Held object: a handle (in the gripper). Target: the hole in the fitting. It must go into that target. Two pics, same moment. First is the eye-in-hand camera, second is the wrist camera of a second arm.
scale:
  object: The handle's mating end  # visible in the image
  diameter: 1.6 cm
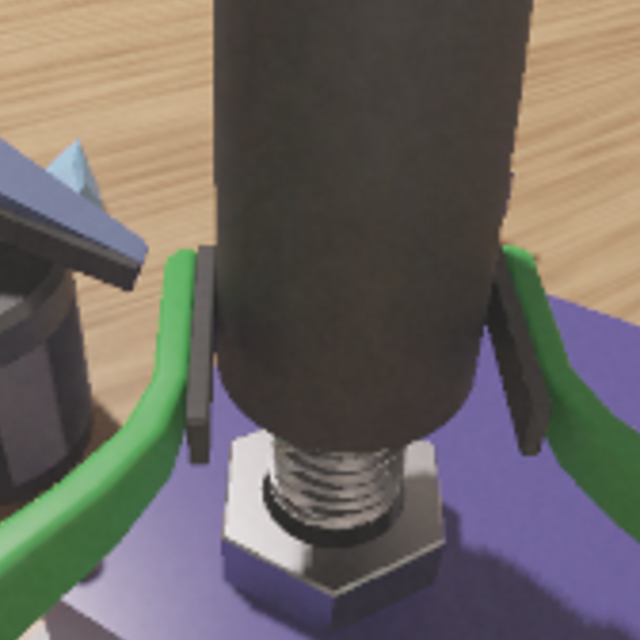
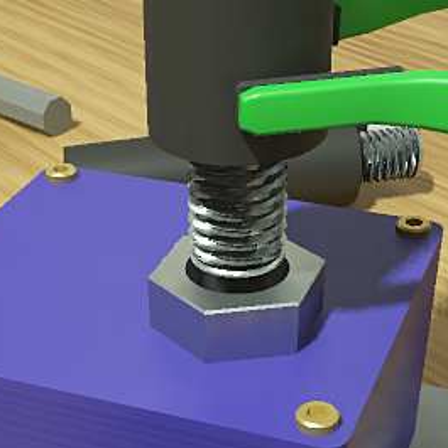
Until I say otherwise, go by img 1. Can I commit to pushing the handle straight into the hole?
Yes. It's lined up and straight, so push it straight in.
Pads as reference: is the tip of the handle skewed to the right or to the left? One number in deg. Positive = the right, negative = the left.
0
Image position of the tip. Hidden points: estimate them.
(334, 479)
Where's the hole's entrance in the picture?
(333, 489)
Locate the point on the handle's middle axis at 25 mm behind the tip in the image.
(348, 330)
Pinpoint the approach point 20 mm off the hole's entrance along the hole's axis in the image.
(344, 377)
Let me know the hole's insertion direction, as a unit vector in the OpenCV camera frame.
[0.00, 0.87, 0.48]
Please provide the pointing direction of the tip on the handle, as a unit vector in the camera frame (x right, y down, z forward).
[0.00, 0.87, 0.48]
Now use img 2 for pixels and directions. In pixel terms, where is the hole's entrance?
(237, 267)
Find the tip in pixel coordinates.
(237, 256)
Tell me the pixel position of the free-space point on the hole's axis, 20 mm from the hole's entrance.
(237, 151)
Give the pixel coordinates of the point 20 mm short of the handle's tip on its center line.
(237, 138)
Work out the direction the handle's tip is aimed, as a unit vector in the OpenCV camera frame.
[0.02, 0.76, 0.65]
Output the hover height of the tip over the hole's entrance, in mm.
2.0
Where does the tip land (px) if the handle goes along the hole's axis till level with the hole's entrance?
(237, 267)
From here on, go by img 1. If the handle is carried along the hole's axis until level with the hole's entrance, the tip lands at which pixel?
(333, 489)
